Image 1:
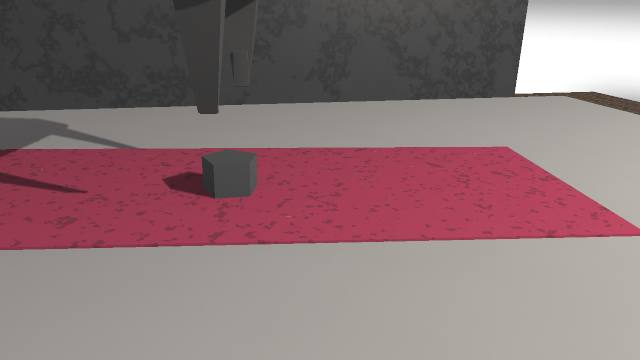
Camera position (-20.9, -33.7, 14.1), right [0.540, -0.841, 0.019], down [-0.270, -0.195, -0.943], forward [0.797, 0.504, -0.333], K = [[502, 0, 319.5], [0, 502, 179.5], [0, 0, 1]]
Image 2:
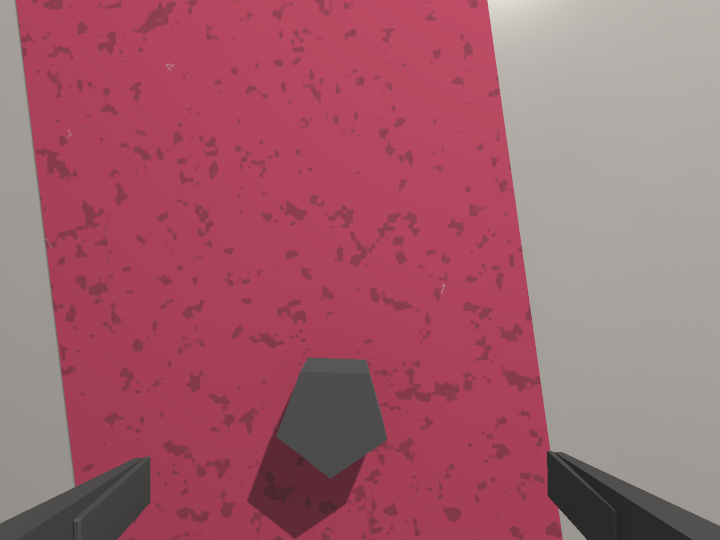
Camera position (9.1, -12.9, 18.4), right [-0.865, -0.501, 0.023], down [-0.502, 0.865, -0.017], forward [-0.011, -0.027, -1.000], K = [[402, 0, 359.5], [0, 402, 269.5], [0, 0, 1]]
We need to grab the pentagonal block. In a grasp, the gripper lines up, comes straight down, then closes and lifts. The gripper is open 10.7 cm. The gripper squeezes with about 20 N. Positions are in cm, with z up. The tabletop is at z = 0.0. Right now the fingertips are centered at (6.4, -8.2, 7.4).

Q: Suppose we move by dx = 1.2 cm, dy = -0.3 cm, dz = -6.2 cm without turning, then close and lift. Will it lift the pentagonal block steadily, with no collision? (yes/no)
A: yes

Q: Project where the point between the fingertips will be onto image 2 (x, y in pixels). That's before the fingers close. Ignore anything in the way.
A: (329, 383)

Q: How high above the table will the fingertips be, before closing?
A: 1.2 cm

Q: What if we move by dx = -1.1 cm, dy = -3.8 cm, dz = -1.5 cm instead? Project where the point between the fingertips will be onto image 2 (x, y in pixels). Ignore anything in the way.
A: (441, 362)

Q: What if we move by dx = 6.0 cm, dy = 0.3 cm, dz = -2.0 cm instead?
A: (183, 359)
